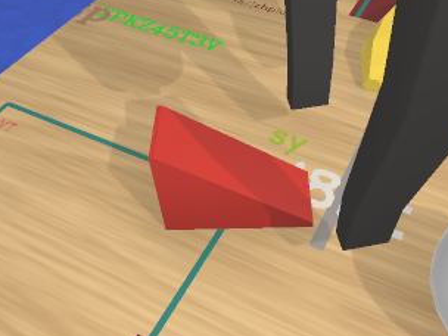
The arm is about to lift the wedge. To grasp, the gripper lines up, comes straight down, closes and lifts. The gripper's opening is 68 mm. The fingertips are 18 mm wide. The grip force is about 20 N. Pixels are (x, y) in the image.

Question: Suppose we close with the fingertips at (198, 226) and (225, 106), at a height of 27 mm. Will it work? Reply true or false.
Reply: true
